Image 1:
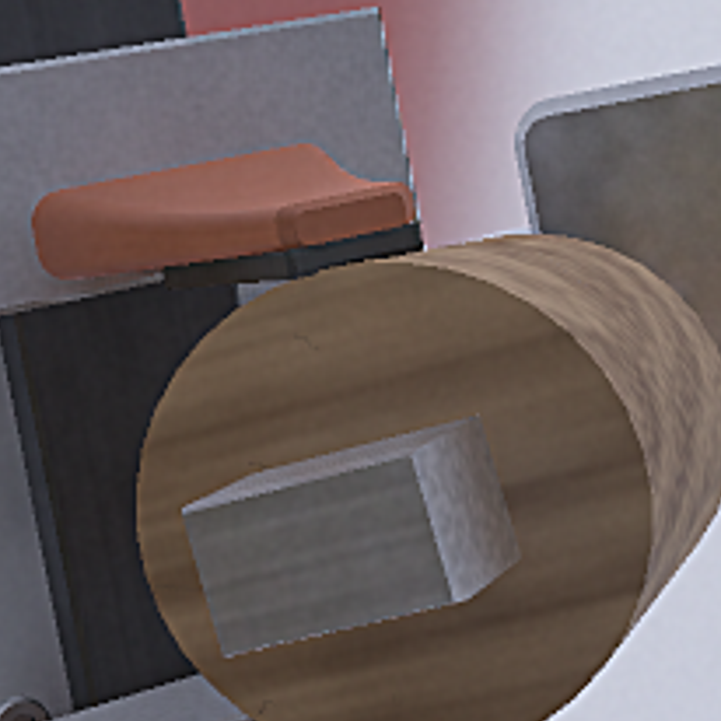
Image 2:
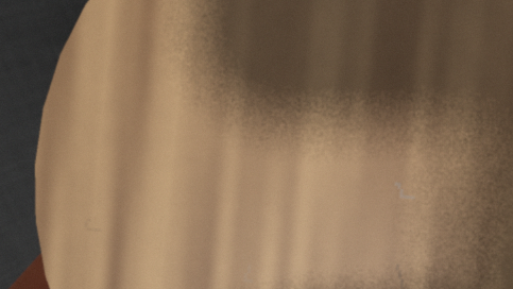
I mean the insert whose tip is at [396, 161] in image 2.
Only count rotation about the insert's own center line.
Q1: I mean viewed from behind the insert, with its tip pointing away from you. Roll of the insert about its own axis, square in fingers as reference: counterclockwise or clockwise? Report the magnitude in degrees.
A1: Clockwise, 6°
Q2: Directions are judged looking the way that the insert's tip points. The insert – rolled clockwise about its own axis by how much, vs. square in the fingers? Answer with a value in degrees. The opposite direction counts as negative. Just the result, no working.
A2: 6
